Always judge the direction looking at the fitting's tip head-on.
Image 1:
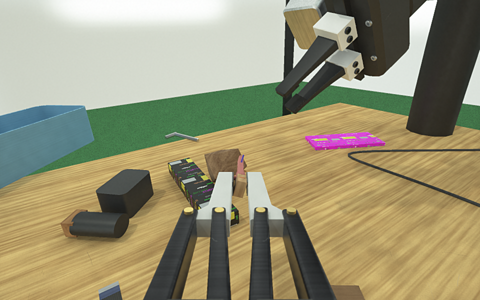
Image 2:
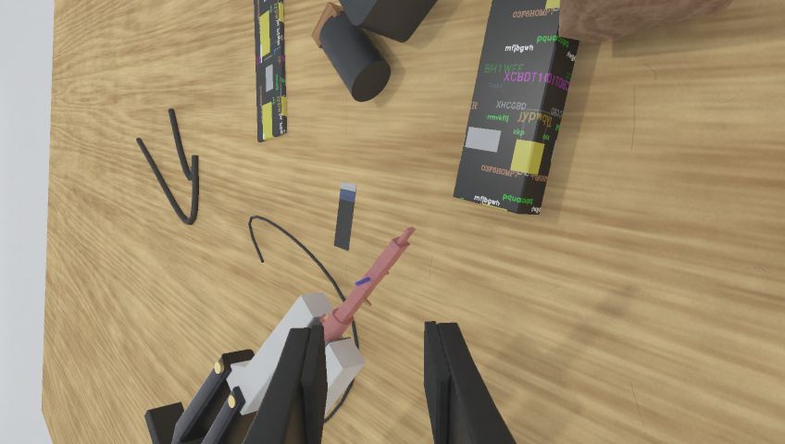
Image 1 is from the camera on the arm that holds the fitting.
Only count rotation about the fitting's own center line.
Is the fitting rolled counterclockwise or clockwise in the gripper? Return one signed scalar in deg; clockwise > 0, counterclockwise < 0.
-15

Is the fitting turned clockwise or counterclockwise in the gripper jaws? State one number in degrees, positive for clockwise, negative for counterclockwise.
-15

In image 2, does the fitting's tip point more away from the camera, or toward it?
Toward
